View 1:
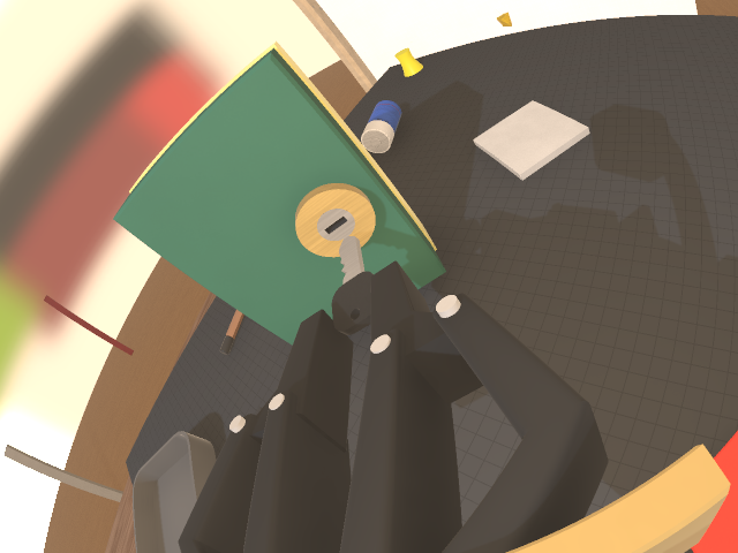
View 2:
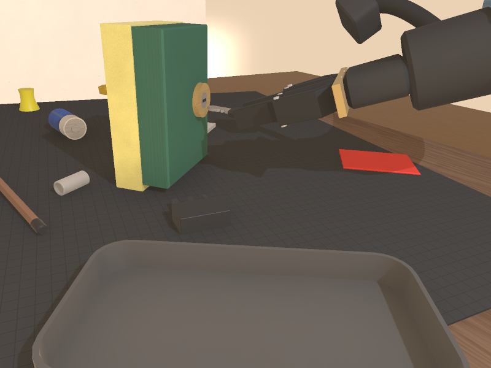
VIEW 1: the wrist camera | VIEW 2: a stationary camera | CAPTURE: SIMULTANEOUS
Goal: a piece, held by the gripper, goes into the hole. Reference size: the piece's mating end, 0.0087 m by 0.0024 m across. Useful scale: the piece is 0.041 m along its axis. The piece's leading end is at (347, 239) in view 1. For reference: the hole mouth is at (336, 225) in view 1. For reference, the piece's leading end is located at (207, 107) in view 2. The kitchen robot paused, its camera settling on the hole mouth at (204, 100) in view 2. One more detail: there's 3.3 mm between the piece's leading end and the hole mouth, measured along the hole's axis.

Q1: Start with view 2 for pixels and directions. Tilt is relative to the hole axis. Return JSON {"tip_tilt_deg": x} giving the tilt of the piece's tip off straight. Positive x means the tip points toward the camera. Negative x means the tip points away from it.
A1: {"tip_tilt_deg": -6}
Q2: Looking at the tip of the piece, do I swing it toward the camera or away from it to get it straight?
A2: Toward
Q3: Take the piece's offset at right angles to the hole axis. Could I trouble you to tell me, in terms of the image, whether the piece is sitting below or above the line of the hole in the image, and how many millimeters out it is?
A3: Below, 6.0 mm
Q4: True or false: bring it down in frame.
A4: False
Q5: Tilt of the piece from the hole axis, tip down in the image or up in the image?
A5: Up
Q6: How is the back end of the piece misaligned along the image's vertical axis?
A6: Tilted down
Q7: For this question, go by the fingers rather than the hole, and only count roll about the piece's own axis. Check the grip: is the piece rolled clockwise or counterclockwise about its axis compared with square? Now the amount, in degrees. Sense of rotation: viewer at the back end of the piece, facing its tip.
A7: Counterclockwise, 6°
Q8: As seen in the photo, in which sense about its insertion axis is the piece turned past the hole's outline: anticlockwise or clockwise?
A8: anticlockwise
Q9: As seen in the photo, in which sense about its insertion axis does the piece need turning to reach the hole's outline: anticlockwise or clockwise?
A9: clockwise
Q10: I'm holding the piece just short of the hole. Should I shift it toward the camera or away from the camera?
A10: I should shift it toward the camera.
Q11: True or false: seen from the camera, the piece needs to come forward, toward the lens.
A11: True
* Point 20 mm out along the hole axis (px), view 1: (343, 256)
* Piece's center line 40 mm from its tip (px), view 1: (359, 323)
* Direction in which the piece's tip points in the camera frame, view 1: [-0.13, -0.72, 0.68]
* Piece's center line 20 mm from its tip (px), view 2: (227, 110)
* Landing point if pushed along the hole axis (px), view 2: (204, 107)
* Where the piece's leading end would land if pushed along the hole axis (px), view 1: (346, 234)
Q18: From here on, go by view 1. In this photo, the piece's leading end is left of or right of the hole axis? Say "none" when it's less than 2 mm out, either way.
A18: Right
